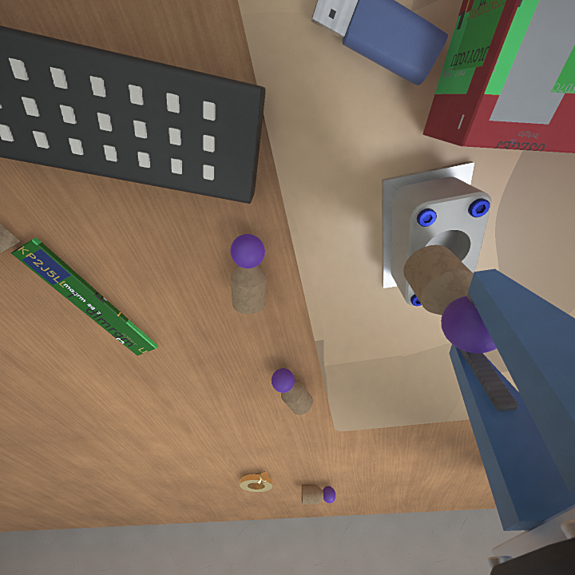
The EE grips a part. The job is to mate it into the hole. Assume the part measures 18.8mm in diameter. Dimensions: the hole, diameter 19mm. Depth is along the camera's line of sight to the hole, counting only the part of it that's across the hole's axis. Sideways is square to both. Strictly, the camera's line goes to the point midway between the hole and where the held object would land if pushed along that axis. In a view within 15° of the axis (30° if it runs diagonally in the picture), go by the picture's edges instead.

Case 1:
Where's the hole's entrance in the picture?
[446, 251]
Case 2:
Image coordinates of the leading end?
[427, 265]
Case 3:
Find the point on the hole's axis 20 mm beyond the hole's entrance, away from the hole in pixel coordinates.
[472, 277]
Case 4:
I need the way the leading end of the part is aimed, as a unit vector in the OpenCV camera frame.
[0.01, -0.59, 0.81]
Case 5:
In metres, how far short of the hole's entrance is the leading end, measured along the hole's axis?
0.008 m
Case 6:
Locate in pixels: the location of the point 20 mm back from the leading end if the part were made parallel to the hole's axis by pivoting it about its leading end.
[451, 296]
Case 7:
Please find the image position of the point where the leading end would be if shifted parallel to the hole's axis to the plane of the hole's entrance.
[419, 255]
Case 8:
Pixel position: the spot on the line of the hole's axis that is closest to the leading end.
[456, 261]
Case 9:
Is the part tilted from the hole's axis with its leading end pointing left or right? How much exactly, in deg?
0 deg
